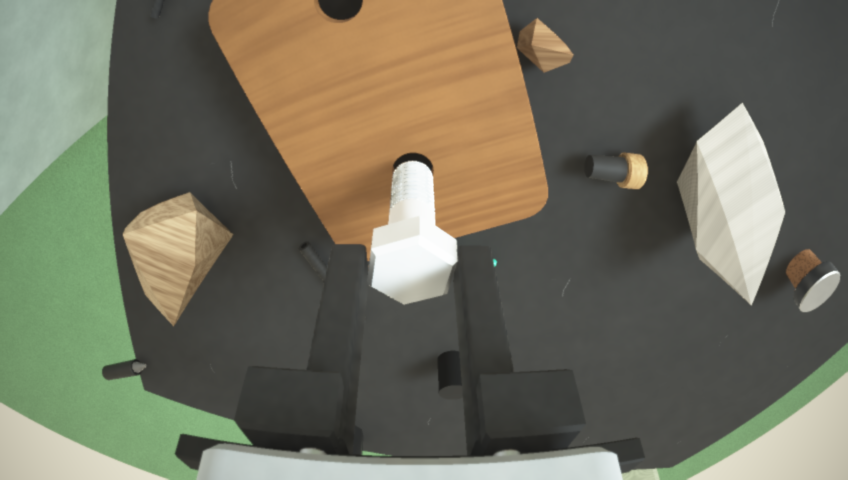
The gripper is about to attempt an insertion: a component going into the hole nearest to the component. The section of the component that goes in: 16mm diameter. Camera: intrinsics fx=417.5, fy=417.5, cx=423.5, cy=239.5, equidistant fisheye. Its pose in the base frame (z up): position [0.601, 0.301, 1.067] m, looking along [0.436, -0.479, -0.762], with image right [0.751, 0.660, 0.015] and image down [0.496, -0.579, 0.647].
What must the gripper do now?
It's lined up and straight, so slide it straight in.
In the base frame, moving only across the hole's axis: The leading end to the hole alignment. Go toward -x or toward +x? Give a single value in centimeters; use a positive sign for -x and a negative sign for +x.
-0.02
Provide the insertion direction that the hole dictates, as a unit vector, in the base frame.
[0.00, 0.00, -1.00]
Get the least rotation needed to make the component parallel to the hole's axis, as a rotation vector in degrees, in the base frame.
[0, 0, 0]
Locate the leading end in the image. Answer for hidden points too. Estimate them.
[412, 177]
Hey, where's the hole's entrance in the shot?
[412, 170]
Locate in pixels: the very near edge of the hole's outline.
[413, 152]
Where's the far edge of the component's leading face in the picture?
[412, 193]
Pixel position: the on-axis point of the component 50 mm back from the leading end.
[411, 267]
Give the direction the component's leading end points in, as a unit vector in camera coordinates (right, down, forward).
[-0.01, -0.65, 0.76]
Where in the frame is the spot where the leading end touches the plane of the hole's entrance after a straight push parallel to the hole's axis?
[412, 170]
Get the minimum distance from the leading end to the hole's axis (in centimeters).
0.02 cm
